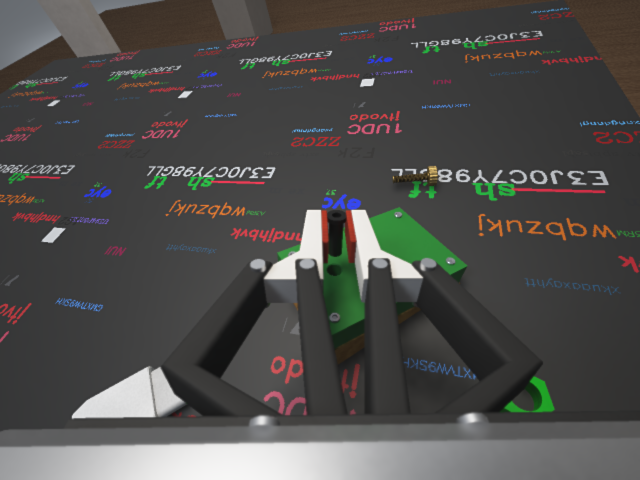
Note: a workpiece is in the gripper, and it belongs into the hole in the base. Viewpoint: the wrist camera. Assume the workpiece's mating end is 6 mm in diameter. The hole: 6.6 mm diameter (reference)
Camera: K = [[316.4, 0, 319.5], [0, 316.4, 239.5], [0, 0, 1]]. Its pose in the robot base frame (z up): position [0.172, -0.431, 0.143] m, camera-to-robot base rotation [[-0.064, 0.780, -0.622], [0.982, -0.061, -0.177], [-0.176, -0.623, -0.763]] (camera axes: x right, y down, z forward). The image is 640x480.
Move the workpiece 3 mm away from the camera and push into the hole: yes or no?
No. That move goes the wrong way. Tilt the workpiece's back end 7.6 deg toward the camera, pivoting on its tip. Shift the workpiece 3 mm toward the camera. Then guide it straight in.

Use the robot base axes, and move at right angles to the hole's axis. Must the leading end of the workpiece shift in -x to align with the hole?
No

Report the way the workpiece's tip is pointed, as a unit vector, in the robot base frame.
[0.26, -0.16, -0.95]

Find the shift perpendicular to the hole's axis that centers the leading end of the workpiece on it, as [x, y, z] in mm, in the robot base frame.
[2.6, 0.4, 0.3]
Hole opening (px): (334, 269)
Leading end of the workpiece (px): (335, 252)
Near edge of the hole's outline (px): (334, 275)
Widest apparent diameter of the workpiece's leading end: 14 px
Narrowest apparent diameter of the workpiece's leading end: 9 px
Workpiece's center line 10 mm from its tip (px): (335, 233)
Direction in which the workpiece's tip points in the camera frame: [0.00, 0.80, 0.60]
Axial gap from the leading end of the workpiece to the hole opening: 9 mm
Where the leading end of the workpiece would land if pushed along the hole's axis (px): (334, 265)
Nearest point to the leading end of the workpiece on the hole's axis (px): (335, 256)
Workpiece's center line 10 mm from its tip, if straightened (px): (336, 235)
